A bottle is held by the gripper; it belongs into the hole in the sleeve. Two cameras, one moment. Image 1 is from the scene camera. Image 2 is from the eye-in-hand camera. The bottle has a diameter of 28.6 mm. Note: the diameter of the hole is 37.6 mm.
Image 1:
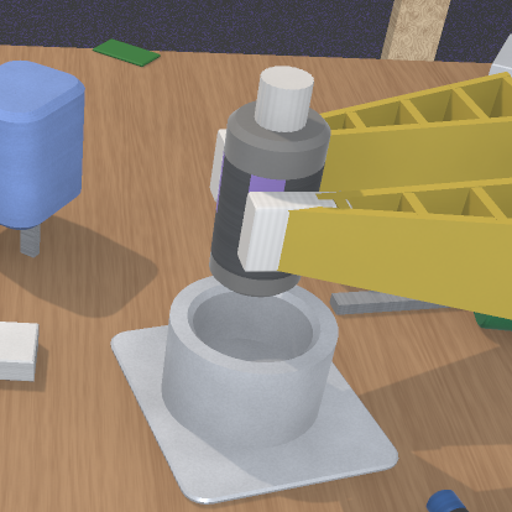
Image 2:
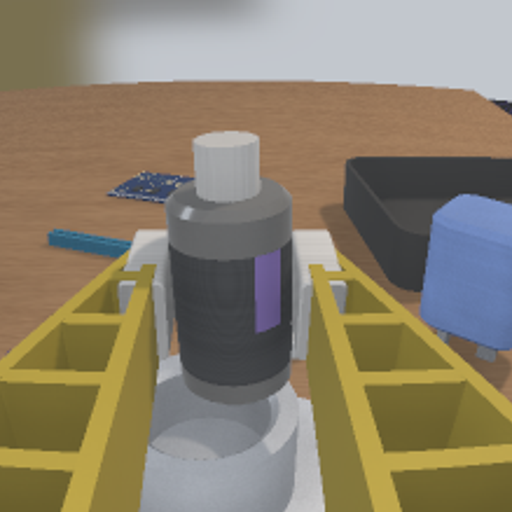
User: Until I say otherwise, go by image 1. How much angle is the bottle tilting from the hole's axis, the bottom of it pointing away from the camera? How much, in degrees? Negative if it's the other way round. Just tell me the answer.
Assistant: +1

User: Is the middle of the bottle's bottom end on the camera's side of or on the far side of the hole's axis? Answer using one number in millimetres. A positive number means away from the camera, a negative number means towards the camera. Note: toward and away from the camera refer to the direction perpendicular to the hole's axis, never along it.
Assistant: +9.0

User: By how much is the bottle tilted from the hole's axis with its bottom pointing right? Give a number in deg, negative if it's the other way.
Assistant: 0

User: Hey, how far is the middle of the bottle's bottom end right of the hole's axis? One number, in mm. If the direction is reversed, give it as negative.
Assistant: -2.5

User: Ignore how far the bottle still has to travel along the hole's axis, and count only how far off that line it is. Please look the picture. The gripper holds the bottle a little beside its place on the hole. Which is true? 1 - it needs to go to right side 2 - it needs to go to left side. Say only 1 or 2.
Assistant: 1
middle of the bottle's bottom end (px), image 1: (254, 273)
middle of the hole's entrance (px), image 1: (253, 320)
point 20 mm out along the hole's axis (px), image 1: (263, 266)
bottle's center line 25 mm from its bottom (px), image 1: (266, 202)
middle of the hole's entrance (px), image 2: (203, 406)
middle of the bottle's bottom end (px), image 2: (236, 375)
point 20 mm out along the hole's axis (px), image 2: (199, 347)
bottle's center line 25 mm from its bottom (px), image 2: (232, 292)
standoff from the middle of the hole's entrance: 11.1 mm
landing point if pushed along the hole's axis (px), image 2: (237, 407)
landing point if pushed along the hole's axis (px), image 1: (248, 302)
